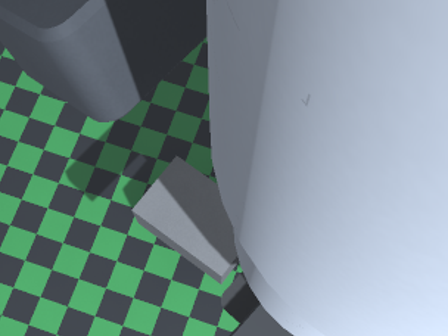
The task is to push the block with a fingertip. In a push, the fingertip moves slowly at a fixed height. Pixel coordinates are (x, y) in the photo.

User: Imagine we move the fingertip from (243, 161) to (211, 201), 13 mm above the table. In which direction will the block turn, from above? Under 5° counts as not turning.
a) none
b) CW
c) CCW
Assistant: a
